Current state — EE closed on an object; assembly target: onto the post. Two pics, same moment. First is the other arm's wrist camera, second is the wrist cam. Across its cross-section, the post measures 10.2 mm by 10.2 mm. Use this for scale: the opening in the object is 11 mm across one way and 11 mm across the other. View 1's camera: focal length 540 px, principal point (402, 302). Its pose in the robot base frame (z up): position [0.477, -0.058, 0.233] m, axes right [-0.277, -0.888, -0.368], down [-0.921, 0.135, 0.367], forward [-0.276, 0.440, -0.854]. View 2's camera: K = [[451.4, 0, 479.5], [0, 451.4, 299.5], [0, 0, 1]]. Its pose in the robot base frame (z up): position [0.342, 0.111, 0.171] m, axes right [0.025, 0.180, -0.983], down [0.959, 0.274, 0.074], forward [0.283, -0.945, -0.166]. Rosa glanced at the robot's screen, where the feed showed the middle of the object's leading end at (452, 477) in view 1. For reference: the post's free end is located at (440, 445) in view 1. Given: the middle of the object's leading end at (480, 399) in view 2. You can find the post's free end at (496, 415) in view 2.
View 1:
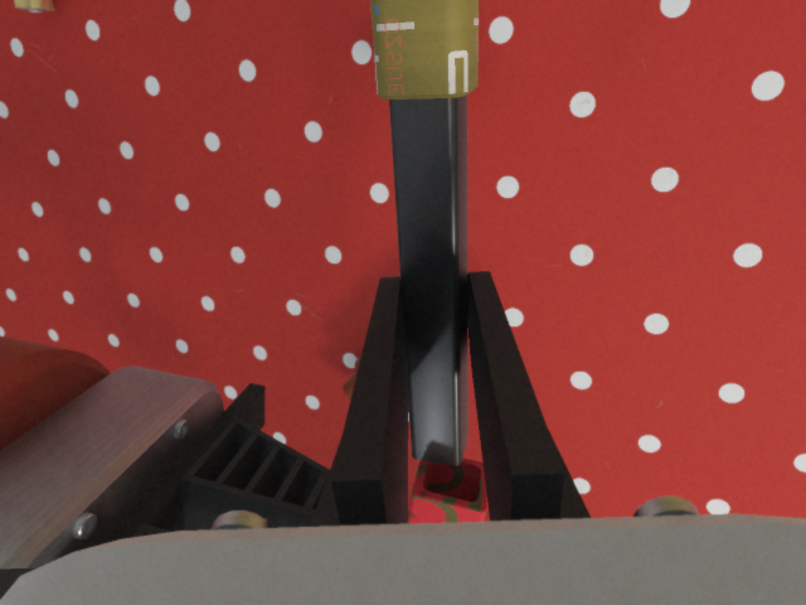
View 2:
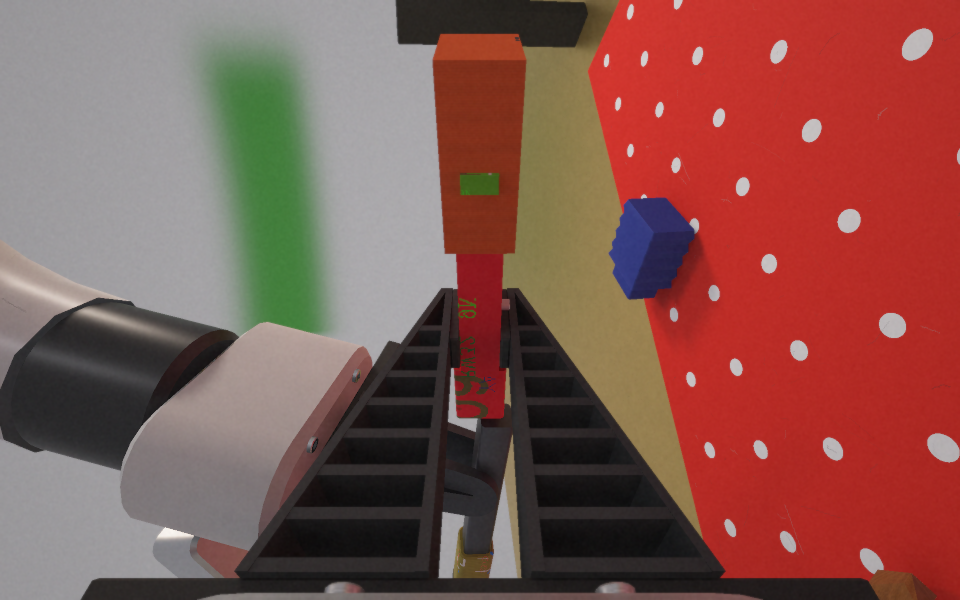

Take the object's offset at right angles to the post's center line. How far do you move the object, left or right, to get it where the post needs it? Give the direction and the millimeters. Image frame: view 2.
5.7 mm right

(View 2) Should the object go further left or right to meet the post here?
right
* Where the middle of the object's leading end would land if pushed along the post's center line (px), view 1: (452, 465)

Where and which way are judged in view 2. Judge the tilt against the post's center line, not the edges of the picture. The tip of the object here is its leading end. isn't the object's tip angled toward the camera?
no

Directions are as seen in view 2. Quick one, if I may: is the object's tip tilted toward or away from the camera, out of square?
Away
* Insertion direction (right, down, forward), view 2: [-0.10, 0.85, 0.51]

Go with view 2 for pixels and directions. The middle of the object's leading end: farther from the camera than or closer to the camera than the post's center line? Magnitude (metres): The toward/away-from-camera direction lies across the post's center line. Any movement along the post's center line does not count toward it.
0.0024 m farther

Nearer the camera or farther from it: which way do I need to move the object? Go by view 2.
Nearer the camera.

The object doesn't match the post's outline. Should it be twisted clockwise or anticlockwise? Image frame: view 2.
anticlockwise

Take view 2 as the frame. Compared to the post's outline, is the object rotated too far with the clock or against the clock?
with
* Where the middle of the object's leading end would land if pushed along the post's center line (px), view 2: (479, 406)
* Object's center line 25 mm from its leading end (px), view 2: (480, 344)
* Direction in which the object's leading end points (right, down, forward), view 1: [0.13, -0.91, -0.39]

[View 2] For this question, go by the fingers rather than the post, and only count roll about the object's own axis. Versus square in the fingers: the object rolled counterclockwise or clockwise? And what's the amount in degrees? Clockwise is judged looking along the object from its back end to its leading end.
0°
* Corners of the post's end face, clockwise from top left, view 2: (478, 403), (509, 403), (514, 427), (481, 427)
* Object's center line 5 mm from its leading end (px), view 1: (448, 497)

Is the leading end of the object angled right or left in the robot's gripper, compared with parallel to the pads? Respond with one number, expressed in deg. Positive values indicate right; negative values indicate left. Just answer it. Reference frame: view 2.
0
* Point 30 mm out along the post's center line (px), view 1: (443, 546)
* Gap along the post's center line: 0.0032 m
